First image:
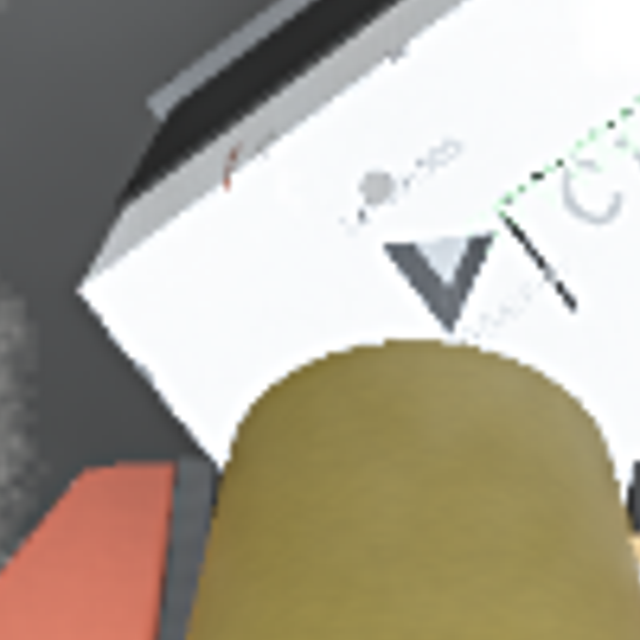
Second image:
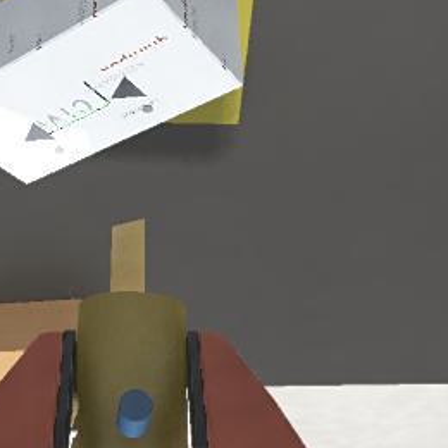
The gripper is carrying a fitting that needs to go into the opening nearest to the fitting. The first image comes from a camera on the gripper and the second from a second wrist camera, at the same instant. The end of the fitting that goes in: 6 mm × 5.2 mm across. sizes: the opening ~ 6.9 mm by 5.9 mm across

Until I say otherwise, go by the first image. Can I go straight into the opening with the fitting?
Not yet. Turn the fitting 40.5° counterclockwise, as seen from its back end. Move the fitting 0.1 cm right. Then slide it straight in.

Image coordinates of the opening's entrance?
(442, 271)

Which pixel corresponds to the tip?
(419, 394)

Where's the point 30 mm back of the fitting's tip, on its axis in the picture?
(423, 585)

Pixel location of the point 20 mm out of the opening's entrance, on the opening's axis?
(445, 350)

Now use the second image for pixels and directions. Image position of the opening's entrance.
(127, 90)

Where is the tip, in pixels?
(133, 227)

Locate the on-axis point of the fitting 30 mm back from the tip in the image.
(130, 405)

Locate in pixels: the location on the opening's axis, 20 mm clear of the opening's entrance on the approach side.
(125, 183)

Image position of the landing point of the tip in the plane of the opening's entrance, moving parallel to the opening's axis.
(134, 90)

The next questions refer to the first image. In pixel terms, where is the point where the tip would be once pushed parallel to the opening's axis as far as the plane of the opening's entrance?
(419, 274)

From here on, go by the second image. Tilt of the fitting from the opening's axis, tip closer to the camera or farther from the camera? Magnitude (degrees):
0.0°
